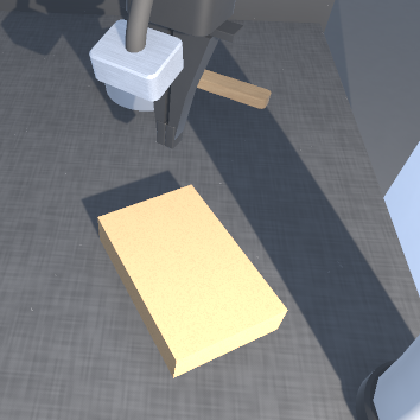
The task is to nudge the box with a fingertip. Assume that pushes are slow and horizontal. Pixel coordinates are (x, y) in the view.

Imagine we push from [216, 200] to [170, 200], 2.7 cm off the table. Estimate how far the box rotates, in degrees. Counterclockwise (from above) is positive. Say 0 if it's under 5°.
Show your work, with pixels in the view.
In the view, it goes mostly left.
The center of mass is at [183, 270]. Projected to the push's height, it's at [184, 265].
The push's line passes above the center of mass.
Pushing left, above the center of mass, turns it counterclockwise.
Answer: 19
